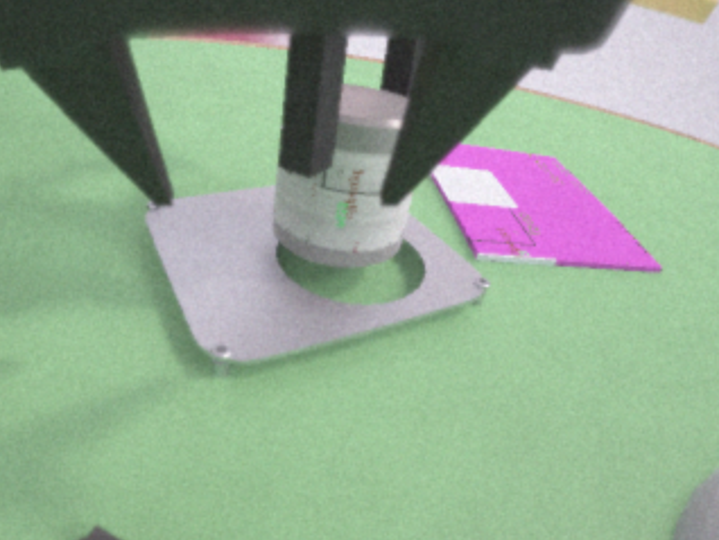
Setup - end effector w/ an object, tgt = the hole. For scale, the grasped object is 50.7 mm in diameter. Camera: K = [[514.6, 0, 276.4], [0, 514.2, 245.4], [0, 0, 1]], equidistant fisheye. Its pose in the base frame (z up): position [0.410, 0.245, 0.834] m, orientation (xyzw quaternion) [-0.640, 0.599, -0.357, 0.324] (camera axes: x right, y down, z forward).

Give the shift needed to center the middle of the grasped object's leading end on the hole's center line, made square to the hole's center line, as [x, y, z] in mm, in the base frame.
[-6.2, -6.4, 0.0]
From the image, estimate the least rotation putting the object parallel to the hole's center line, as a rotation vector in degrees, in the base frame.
[-1, -2, 0]
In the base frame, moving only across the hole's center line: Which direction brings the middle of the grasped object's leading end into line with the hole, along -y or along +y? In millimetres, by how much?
-y, 6.4 mm
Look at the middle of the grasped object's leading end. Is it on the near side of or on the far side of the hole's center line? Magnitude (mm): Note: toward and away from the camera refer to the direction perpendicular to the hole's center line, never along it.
far side, 5.1 mm
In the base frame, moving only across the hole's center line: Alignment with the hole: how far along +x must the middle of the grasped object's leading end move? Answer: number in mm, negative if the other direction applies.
-6.2
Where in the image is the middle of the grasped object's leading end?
[336, 235]
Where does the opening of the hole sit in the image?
[351, 256]
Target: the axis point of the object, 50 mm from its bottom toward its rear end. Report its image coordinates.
[355, 111]
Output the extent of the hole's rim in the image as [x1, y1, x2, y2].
[275, 219, 425, 304]
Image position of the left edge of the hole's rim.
[277, 244]
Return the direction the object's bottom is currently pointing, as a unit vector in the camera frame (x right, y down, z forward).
[-0.08, 0.85, 0.51]
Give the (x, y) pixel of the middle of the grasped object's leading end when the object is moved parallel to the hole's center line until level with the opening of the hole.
[334, 246]
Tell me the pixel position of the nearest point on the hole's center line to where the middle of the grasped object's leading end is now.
[353, 244]
